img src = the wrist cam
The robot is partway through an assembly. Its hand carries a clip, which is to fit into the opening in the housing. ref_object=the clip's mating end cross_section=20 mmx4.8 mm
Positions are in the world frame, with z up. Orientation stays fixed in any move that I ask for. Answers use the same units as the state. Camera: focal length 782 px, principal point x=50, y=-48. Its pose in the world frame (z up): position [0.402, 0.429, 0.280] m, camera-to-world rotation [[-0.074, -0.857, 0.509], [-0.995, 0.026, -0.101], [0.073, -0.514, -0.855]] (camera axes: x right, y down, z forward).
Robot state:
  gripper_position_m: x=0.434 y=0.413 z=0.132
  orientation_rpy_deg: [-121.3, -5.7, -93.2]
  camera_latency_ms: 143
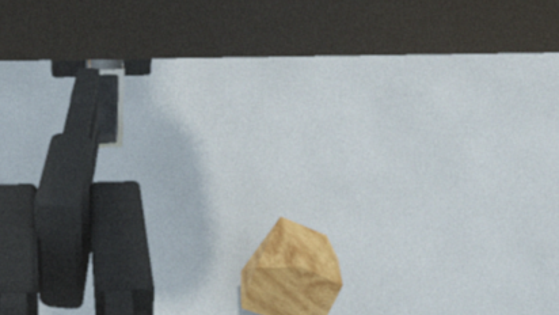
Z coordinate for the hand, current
0.132 m
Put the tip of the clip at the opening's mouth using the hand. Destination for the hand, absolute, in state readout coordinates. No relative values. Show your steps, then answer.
Now at x=0.434 y=0.413 z=0.132
Move by x=0.001 y=-0.005 z=-0.008
x: 0.434 + 0.001 = 0.435
y: 0.413 - 0.005 = 0.408
z: 0.132 - 0.008 = 0.124
Answer: x=0.435 y=0.408 z=0.124
